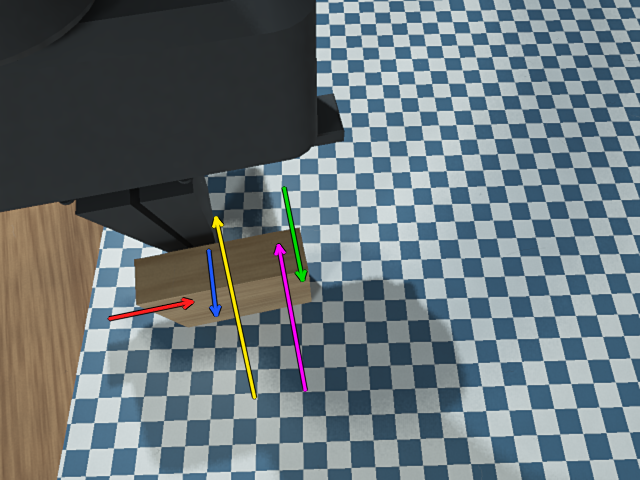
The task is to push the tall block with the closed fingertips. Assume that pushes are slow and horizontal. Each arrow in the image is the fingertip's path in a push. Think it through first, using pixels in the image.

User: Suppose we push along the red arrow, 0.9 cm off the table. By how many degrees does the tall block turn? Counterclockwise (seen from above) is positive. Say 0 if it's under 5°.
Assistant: Center of mass: [236, 283]
Path: [109, 318] to [191, 301]
Looking along the push, its line passes 0.2 cm left of the center of mass.
That leaves almost no lever to turn it.
Answer: 0
